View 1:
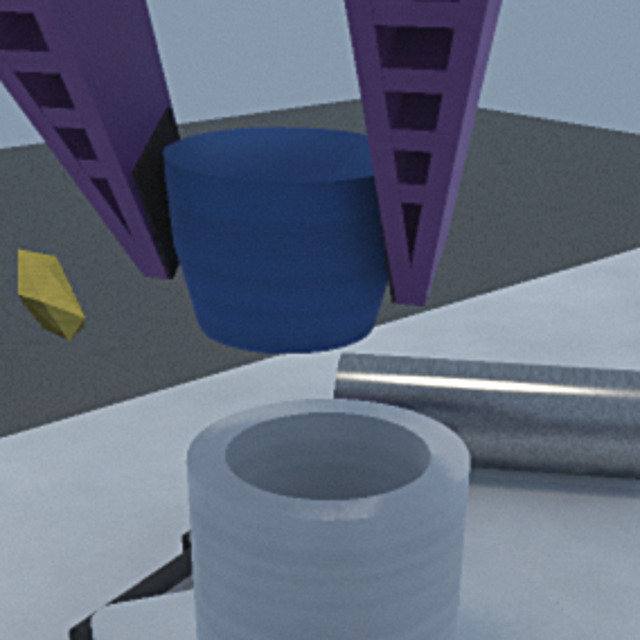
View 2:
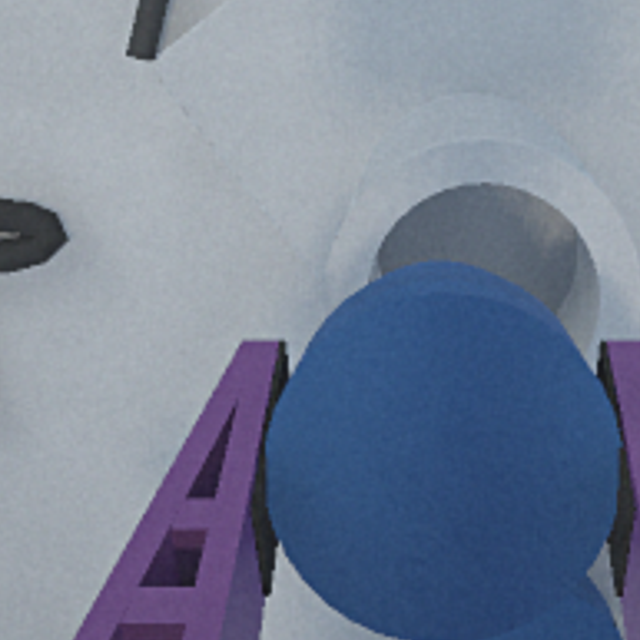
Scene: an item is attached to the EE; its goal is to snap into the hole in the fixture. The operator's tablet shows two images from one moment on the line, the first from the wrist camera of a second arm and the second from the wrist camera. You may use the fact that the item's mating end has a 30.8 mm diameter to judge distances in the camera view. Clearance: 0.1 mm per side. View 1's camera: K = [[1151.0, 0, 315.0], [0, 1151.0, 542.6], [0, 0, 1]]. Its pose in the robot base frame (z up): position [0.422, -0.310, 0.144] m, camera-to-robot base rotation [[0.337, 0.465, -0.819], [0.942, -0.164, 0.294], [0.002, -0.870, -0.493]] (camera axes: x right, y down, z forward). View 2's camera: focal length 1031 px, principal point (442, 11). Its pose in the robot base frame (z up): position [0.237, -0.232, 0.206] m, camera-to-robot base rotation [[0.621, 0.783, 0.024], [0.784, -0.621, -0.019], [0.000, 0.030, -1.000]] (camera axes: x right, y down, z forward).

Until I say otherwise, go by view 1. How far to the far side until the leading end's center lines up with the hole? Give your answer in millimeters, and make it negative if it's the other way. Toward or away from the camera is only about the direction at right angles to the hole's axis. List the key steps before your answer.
View 1: leading end at (286, 321), hole at (327, 452)
View 2: leading end at (439, 369), hole at (483, 299)
Let g be the gap along the axis, d the offset away from view 1's camera, and s the offset to the right in view 1
s ≈ -6.1 mm
In view 1 it looks 18.6 mm out along the axis: 0.91 g + 0.42 d + 0.01 s = 18.6
In view 2 it looks 7.0 mm out along the axis: 0.3 g - 0.93 d - 0.2 s = 7.0
Solving: g = 20.3 mm, d = 0.3 mm
Answer: -0.3
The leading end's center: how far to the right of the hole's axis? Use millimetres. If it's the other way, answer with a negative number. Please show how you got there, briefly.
Leading end at (286, 321), hole at (327, 452)
Gap along the axis ≈ 20.4 mm
Pushed straight in, it lands at (287, 452)
Its miss has a component of 40.1 px left
Scale that way ≈ 6.62 px/mm
Offset = 40.1 / 6.62 = 6.1 mm
Answer: -6.1
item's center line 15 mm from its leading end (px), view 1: (287, 215)
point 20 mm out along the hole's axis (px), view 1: (329, 325)
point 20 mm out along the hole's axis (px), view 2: (490, 353)
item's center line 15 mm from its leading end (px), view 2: (441, 428)
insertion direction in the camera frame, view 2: [0.00, -0.03, 1.00]
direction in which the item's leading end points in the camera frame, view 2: [-0.02, -0.05, 1.00]
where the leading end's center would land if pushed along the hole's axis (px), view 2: (439, 311)
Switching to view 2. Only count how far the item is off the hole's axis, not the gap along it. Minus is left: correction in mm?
5.9 mm
